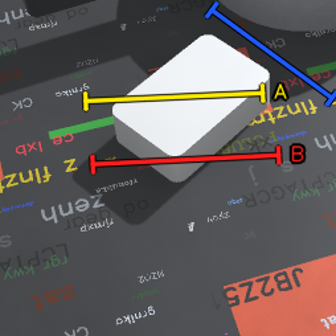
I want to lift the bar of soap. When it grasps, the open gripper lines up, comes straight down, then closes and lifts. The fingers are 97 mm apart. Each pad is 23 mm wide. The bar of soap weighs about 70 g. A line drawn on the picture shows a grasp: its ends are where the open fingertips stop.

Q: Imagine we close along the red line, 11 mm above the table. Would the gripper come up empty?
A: Yes
